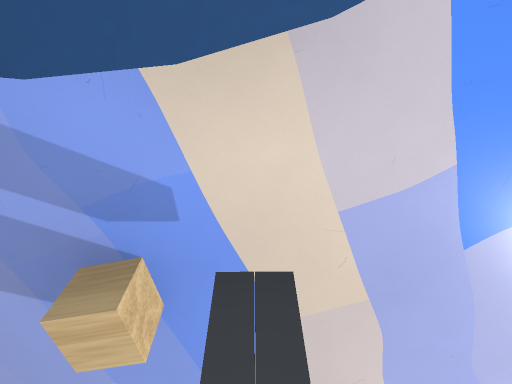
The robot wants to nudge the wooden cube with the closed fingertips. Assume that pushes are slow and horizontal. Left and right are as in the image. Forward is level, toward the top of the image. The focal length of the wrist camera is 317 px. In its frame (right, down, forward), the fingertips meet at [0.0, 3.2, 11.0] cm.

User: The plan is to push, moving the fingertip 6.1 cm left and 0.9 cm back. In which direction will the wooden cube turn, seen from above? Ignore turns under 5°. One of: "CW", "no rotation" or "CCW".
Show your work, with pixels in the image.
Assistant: The push goes from [254, 285] to [85, 305].
In the image, it goes mostly left.
The center of mass is at [110, 312]. Projected to the push's height, it's at [101, 329].
The push's line passes above the center of mass.
Pushing left, above the center of mass, turns it counterclockwise.
Answer: CCW

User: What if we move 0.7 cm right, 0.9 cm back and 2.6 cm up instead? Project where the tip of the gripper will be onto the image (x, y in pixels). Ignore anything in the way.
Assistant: [279, 373]
